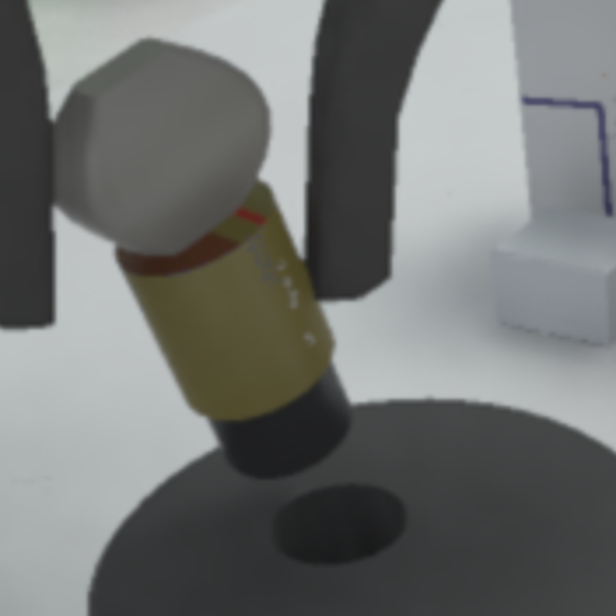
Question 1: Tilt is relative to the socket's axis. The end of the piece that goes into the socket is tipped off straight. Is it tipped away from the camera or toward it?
away
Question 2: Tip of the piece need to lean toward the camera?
Yes
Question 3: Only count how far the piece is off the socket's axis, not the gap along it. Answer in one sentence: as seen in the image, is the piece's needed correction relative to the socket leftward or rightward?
Its needed correction is rightward.
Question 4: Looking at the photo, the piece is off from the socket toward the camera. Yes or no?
No
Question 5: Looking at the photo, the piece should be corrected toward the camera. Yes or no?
Yes
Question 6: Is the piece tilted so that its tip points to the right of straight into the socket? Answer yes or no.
yes
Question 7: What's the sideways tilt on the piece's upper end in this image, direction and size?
Left, 12°
